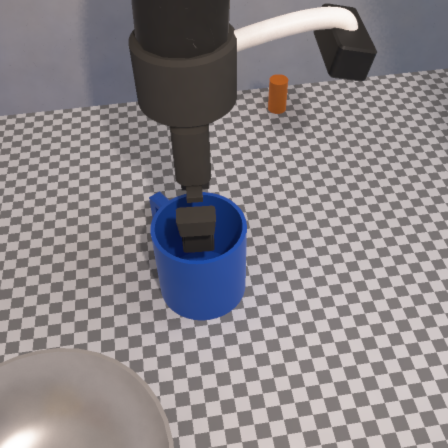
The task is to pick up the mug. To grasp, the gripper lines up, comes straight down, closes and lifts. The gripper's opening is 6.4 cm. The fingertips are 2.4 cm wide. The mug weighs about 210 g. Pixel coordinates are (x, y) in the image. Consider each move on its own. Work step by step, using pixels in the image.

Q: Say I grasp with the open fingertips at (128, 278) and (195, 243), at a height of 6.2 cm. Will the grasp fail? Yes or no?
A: Way in: clear.
The fingers overlap it by 2.0 cm from their tips.
Width at the pads: 0.5 cm
Once gripped, the pads press on it about 5° from head-on.
Weight: about 210 g
Center of mass: (197, 257), 3.7 cm horizontally from the middle of where it's gripped
The pads can hold that.
Answer: No

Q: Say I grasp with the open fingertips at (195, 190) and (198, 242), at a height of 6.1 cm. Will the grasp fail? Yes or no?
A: Way in: clear.
The fingers overlap it by 2.2 cm from their tips.
Width at the pads: 0.5 cm
Once gripped, the pads press on it about 10° from head-on.
Weight: about 210 g
Center of mass: (197, 257), 3.3 cm horizontally from the middle of where it's gripped
The pads can hold that.
Answer: No
